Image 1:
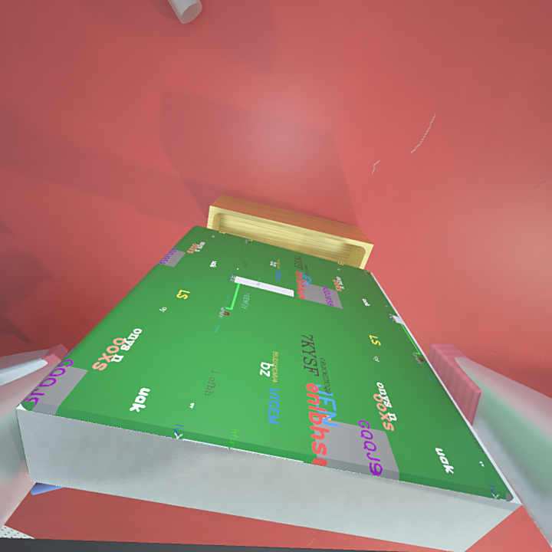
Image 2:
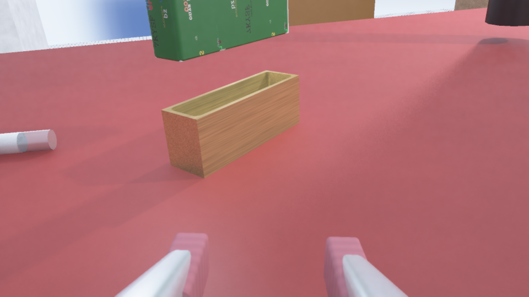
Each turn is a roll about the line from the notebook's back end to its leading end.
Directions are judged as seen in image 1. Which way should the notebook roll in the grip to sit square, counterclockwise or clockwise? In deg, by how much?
counterclockwise, 14°
